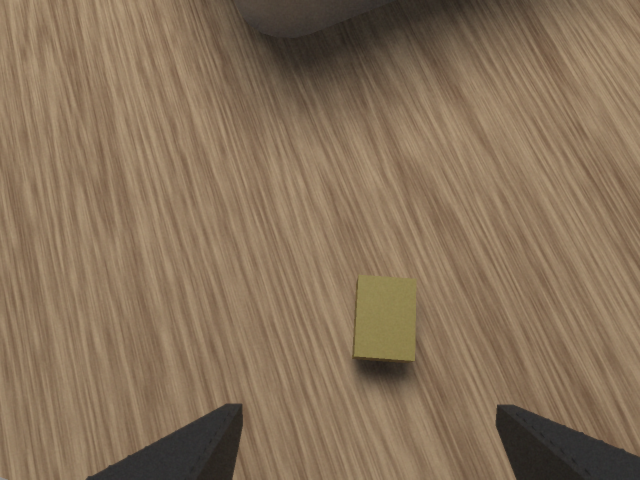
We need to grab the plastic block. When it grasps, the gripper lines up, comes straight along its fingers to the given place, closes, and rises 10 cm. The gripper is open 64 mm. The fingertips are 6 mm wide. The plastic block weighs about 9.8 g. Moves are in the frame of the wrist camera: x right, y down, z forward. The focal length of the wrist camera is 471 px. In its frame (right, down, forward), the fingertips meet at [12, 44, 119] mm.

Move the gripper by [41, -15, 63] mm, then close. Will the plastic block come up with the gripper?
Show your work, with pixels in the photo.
Open fingertips: [374, 315] and [540, 315]
Their height above the table: 8 mm
Way in: a finger hits the plastic block at [376, 333].
Answer: No
